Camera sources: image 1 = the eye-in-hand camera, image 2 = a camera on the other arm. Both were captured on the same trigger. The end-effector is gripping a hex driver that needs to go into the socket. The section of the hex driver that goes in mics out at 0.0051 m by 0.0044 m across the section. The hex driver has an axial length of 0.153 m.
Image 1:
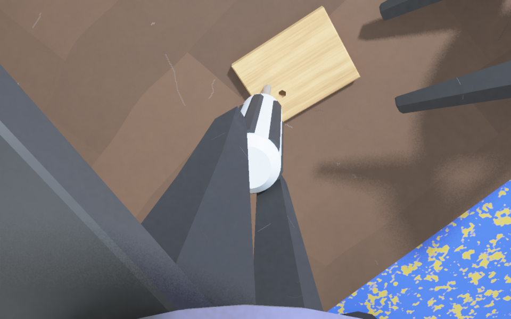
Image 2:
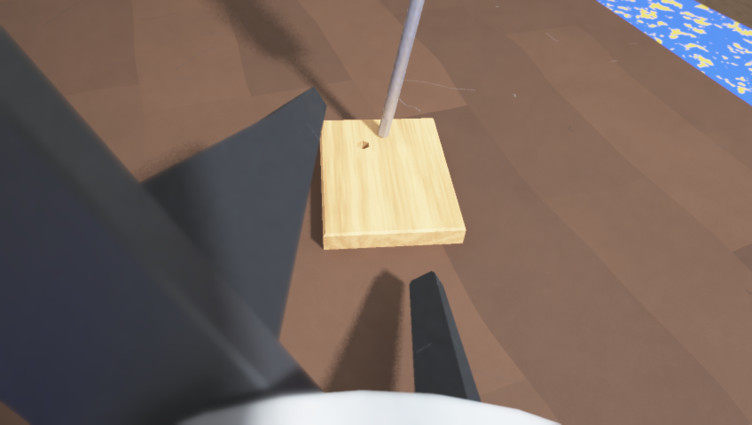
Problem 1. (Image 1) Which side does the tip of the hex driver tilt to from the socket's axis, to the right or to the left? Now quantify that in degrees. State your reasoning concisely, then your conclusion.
Tip at x=267, y=87
50 mm back along its center line: x=264, y=102
If it were straight, that would be at x=270, y=114
The difference has a component of 4.5 px to the left
At about 1.8 px/mm, that's 4.5 / 1.8 = 2.5 mm
Its tail end leans asin(2.5 / 50) = 3° that way, so its tip points to the right
So: right, 3 deg

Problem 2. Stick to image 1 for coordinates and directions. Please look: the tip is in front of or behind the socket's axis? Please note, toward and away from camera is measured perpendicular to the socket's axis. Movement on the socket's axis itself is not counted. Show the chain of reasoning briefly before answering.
Image 1: tip at x=267, y=87, socket at x=282, y=93
Image 2: tip at x=382, y=134, socket at x=363, y=144
Let g be the gap along the axis, d the offset away from image 1's camera, and s the offset to the right in image 1
s ≈ -9.0 mm
In image 1 it looks -6.1 mm out along the axis: 0.31 g + 0.95 d + 0.05 s = -6.1
In image 2 it looks 4.7 mm out along the axis: 0.78 g + 0.18 d - 0.6 s = 4.7
Solving: g = 0.5 mm, d = -6.1 mm
So: in front

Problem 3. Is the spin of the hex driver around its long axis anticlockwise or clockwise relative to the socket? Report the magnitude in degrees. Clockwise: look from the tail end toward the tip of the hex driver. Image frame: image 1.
Can't tell exactly from this view: somewhere between 15 deg clockwise and 14 deg anticlockwise. A closer look or another angle would help.

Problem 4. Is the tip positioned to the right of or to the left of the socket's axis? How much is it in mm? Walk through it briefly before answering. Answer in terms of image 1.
Tip at x=267, y=87, socket at x=282, y=93
Gap along the axis ≈ 0.4 mm
Pushed straight in, it lands at x=267, y=87
Its miss has a component of 13.4 px to the left
Scale that way ≈ 1.49 px/mm
Offset = 13.4 / 1.49 = 9.0 mm
So: left, 9.0 mm

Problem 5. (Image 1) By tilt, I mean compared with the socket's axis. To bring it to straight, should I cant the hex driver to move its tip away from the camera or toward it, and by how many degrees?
Tip toward the camera, 8°

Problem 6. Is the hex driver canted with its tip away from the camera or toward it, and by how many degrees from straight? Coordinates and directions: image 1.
Tip away from the camera, 8°
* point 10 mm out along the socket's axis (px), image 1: x=283, y=98
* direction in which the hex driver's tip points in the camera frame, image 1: [0.07, -0.33, 0.94]
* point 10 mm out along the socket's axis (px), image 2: x=363, y=125
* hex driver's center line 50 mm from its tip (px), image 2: x=410, y=26
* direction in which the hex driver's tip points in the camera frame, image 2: [-0.19, 0.68, 0.71]
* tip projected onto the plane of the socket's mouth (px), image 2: x=382, y=135

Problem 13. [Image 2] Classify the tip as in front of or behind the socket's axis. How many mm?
behind, 7.1 mm

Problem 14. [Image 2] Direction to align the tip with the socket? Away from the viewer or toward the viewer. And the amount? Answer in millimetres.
toward, 7.1 mm
